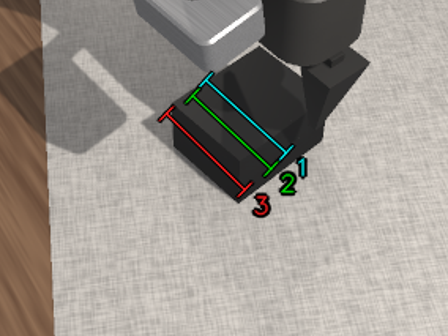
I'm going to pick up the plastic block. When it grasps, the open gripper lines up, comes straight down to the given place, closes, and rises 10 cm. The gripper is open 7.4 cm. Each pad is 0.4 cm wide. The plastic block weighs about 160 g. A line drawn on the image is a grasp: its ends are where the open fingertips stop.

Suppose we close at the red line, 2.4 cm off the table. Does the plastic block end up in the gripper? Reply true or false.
true
